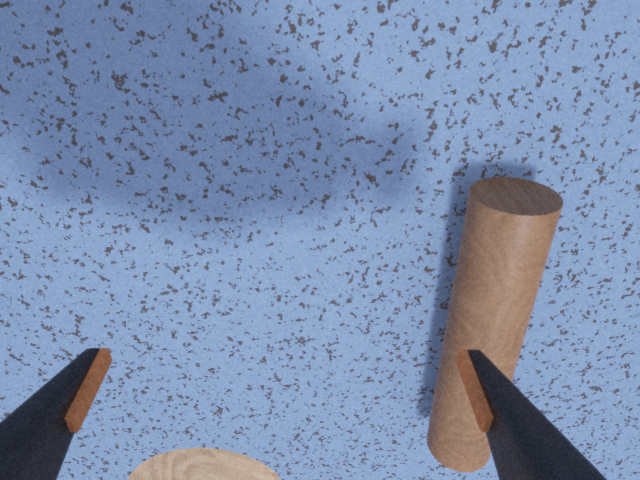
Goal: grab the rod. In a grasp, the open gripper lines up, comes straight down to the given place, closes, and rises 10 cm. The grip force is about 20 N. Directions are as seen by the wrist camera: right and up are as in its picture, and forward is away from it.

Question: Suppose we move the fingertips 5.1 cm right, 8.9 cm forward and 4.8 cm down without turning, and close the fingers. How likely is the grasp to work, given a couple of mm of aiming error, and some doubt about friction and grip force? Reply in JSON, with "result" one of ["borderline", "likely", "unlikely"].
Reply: {"result": "likely"}

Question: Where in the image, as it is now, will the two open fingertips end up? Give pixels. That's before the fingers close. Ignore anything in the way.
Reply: (328, 419) and (519, 419)

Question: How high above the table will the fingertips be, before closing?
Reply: 1.1 cm
